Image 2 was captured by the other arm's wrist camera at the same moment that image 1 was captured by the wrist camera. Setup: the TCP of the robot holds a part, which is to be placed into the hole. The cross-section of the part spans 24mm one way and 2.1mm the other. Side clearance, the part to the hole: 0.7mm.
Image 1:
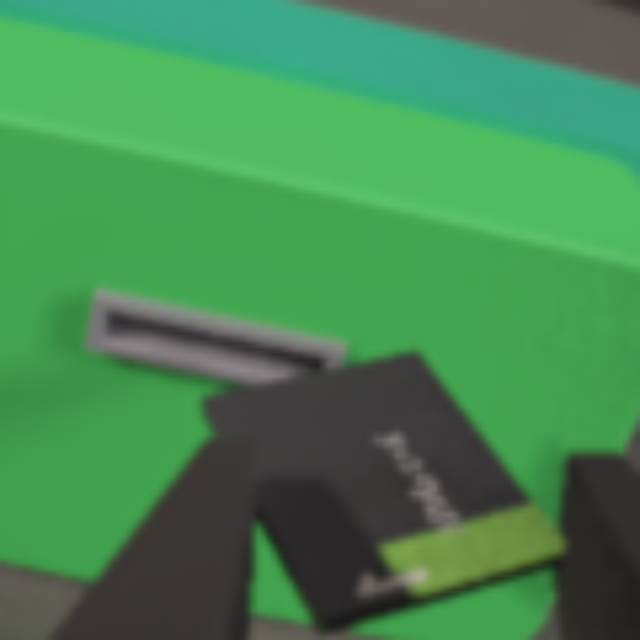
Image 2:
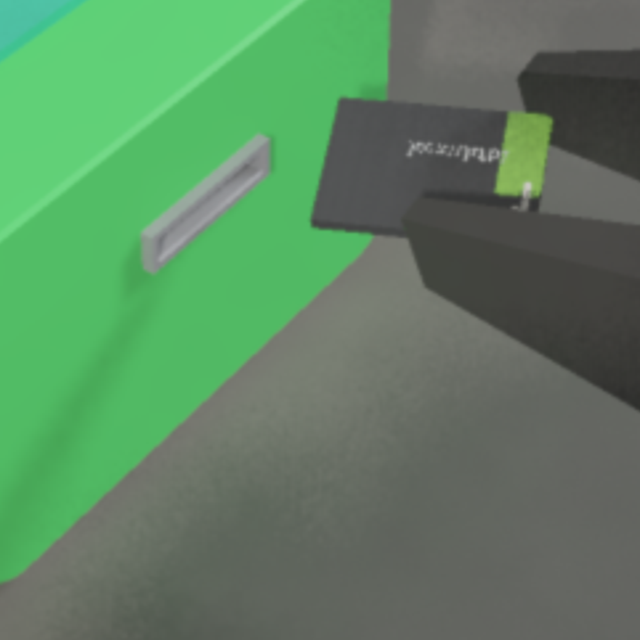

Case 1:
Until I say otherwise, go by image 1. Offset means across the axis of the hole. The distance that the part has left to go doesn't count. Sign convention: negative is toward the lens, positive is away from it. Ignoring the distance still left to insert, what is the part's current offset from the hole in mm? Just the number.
-7.2

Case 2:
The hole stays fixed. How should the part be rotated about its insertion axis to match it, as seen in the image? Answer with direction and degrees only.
clockwise 12 degrees

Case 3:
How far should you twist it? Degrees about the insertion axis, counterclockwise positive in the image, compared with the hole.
-12
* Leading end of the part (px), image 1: [310, 378]
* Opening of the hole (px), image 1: [214, 350]
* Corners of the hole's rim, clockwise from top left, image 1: [106, 313], [327, 361], [320, 386], [101, 339]
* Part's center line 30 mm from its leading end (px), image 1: [438, 578]
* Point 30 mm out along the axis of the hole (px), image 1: [185, 526]
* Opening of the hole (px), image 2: [212, 204]
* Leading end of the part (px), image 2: [324, 161]
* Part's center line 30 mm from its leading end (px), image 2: [529, 180]
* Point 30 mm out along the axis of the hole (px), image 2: [379, 282]
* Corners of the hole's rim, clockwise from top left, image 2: [159, 240], [263, 152], [263, 170], [160, 259]
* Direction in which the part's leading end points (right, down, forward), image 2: [-0.98, -0.10, 0.18]
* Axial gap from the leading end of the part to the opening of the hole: 13.5 mm
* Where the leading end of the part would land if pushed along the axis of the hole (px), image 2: [250, 128]
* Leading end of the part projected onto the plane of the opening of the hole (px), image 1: [314, 308]

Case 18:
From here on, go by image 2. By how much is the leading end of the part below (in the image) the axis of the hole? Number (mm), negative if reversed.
-12.8

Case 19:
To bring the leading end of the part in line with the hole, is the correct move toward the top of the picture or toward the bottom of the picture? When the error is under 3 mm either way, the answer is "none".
Down
